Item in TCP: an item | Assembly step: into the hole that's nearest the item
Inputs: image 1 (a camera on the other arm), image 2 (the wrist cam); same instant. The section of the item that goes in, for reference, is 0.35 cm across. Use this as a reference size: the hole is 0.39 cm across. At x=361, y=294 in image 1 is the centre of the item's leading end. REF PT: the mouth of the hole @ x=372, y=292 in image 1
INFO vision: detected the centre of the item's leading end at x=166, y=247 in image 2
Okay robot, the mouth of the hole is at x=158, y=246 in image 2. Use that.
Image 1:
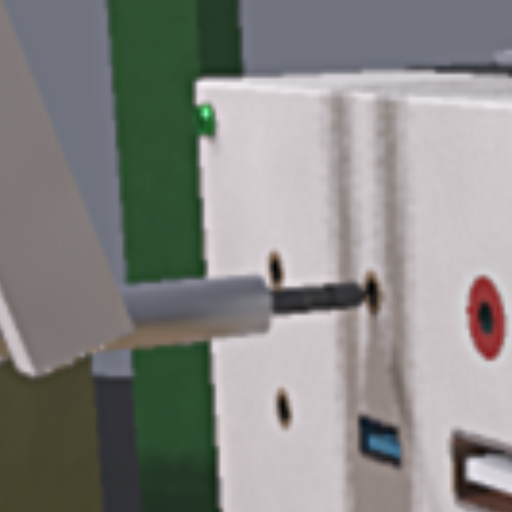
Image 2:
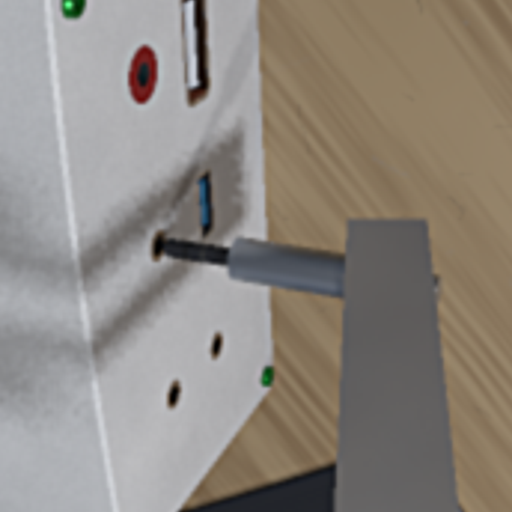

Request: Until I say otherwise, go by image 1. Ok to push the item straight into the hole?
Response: Yes. It's lined up and straight, so push it straight in.

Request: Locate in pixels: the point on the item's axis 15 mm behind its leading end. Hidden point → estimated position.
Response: x=253, y=304

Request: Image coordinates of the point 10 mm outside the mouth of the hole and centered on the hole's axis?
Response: x=301, y=299

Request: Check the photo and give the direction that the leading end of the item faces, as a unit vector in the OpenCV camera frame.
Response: [0.87, -0.14, 0.48]

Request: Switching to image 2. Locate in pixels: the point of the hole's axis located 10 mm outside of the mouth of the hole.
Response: x=207, y=253

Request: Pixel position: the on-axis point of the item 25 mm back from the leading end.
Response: x=294, y=268

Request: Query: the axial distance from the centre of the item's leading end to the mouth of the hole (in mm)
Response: 1.6

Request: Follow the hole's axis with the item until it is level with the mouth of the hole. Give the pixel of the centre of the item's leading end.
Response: x=158, y=245

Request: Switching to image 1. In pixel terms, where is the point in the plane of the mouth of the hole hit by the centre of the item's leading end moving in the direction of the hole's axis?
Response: x=372, y=293
